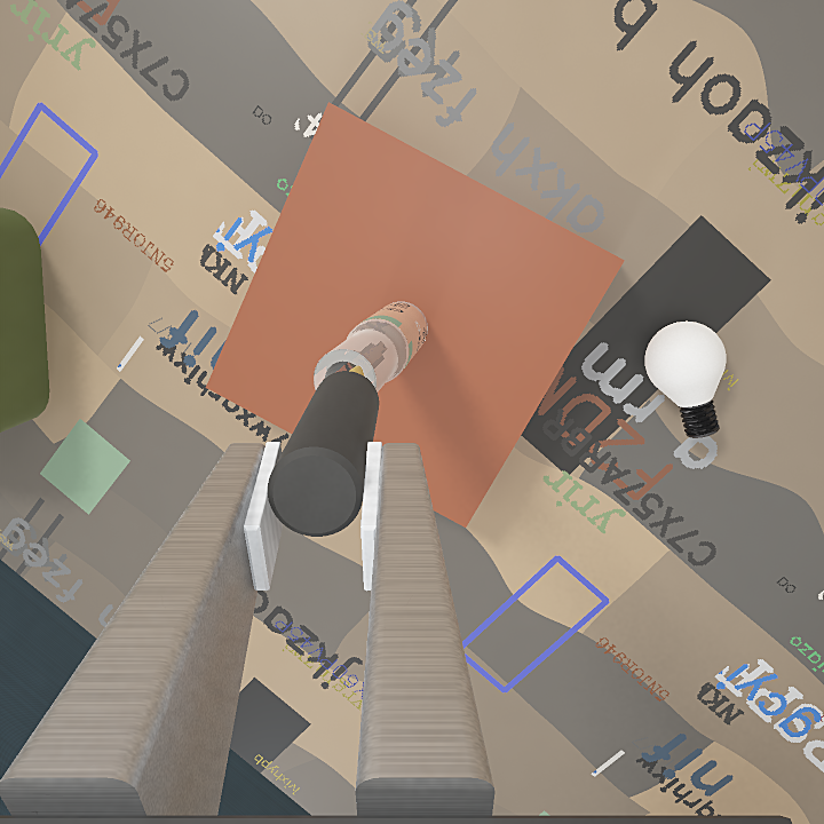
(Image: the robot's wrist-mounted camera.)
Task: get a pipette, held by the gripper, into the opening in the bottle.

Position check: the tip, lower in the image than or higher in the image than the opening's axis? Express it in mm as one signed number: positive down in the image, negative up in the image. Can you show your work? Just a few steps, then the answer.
Tip at (358, 369), opening at (344, 381)
Gap along the axis ≈ 7.9 mm
Pushed straight in, it lands at (364, 363)
Its miss has a component of 18.3 px up in the image
Scale that way ≈ 3.56 px/mm
Offset = 18.3 / 3.56 = 5.1 mm
=> -5.1
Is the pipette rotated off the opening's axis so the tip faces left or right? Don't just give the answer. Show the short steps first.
Tip at (358, 369)
50 mm back along its center line: (340, 421)
If it were straight, that would be at (303, 420)
The difference has a component of 35.9 px right
At about 4.9 px/mm, that's 35.9 / 4.9 = 7.3 mm
Its back end leans asin(7.3 / 50) = 8° that way, so its tip points left
=> left
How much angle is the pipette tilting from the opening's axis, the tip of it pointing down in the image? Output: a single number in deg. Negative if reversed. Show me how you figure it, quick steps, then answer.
Tip at (358, 369)
50 mm back along its center line: (340, 421)
If it were straight, that would be at (303, 420)
The difference has a component of 0.1 px up in the image
At about 4.85 px/mm, that's 0.1 / 4.85 = 0.0 mm
Its back end leans asin(0.0 / 50) = 0° that way
=> 0
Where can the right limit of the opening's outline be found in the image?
(364, 382)
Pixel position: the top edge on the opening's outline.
(343, 361)
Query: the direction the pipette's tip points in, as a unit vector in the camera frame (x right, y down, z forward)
[0.00, -0.26, 0.97]
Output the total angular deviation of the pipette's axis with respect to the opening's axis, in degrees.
8°
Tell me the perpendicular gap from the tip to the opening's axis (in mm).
7.7 mm
